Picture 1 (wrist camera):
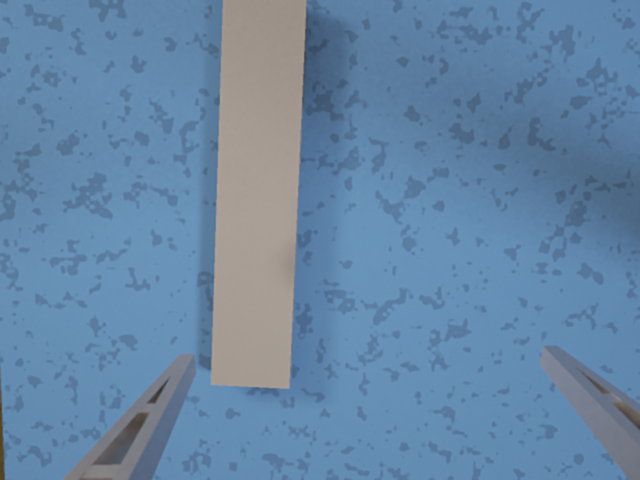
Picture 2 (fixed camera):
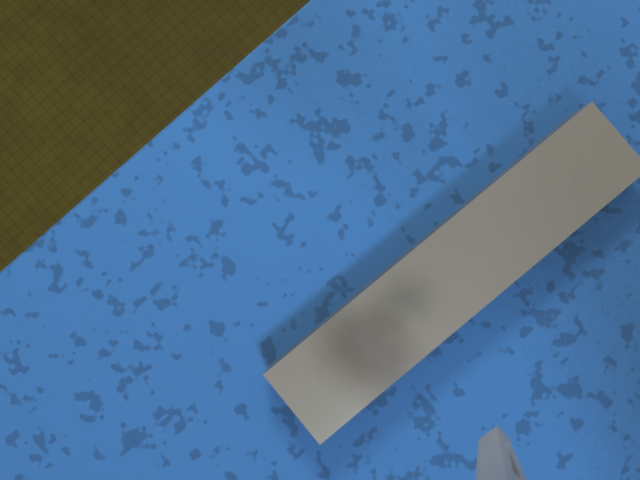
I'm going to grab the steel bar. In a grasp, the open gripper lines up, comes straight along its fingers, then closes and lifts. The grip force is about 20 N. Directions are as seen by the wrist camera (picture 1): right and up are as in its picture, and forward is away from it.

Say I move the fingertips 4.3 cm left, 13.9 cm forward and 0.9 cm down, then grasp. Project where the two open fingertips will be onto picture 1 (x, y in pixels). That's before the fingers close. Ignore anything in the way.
[192, 306] and [335, 303]

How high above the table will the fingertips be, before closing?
0.8 cm

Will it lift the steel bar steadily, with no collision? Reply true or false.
false
